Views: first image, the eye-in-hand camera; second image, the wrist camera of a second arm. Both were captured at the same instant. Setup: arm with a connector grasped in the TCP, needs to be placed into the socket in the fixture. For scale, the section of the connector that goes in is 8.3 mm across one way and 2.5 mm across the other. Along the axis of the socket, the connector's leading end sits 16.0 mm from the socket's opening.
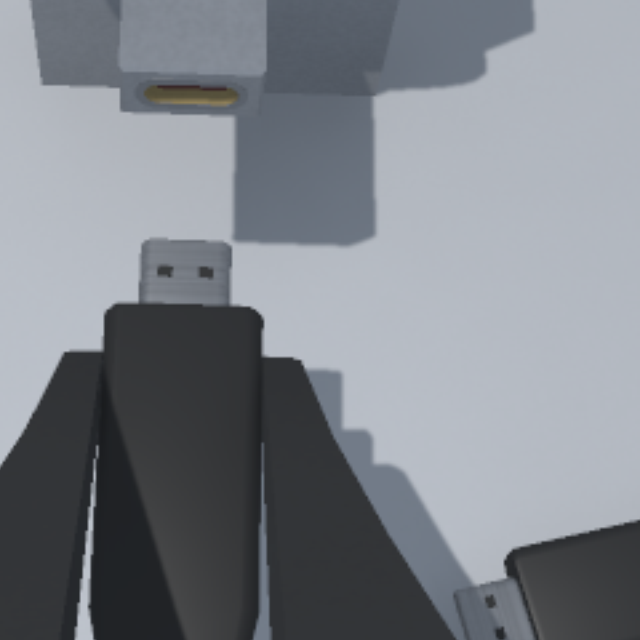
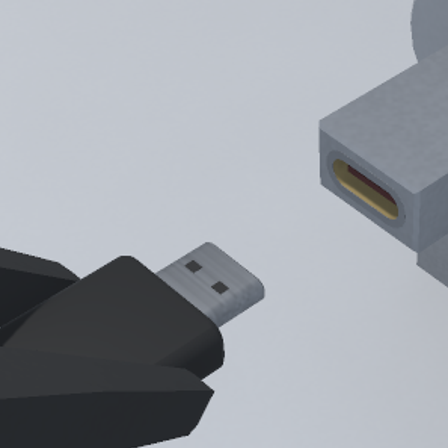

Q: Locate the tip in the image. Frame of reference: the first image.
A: [186, 244]

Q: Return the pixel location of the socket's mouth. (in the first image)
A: [191, 94]

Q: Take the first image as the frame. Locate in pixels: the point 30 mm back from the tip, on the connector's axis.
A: [175, 564]

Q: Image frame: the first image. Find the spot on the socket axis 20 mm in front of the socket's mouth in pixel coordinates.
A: [184, 285]

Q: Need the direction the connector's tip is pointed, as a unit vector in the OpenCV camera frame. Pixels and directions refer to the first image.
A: [0.03, -0.94, 0.35]

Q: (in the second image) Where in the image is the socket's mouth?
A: [365, 188]

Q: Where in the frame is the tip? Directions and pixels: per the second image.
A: [236, 269]

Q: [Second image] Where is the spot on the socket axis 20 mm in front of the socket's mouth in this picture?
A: [202, 291]

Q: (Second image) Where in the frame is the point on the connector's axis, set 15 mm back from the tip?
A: [101, 354]

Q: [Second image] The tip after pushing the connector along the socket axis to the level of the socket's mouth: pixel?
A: [365, 187]

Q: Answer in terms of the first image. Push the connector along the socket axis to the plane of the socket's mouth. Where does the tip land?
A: [191, 93]
